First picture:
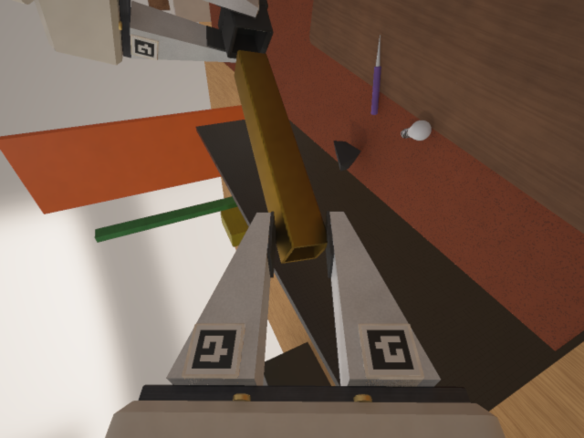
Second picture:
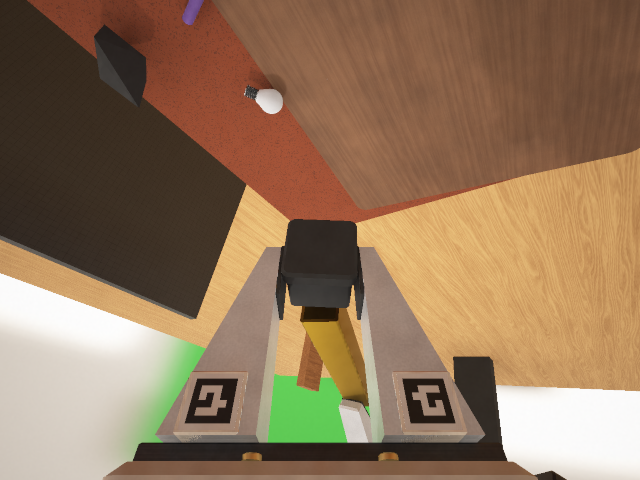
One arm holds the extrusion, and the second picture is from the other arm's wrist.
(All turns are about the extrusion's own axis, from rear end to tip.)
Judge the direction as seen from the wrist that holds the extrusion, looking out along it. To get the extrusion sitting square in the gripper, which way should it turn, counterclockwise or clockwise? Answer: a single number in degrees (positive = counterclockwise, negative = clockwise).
19

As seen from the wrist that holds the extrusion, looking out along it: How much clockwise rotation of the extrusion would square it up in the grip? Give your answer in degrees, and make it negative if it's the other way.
-19

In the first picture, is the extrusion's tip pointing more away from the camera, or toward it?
away

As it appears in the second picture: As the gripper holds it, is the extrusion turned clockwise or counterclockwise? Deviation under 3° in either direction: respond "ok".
counterclockwise
